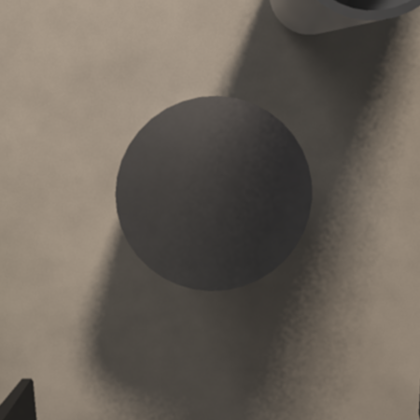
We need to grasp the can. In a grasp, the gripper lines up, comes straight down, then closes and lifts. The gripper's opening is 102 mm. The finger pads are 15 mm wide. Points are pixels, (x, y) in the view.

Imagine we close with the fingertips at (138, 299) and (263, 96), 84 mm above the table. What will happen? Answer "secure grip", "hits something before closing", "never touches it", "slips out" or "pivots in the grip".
secure grip
